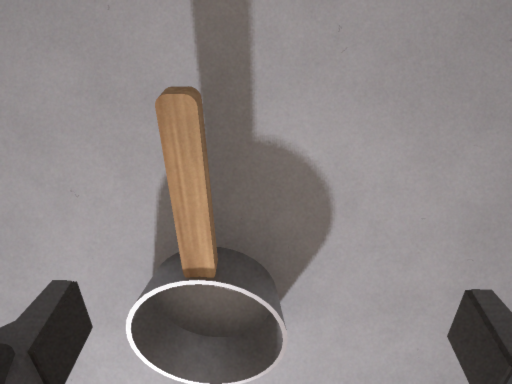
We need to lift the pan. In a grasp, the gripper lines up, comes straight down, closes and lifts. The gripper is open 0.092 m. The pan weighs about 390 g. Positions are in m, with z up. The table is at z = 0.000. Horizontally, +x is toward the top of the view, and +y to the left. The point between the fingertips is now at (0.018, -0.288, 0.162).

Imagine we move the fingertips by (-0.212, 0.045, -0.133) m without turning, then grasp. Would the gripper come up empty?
Yes.
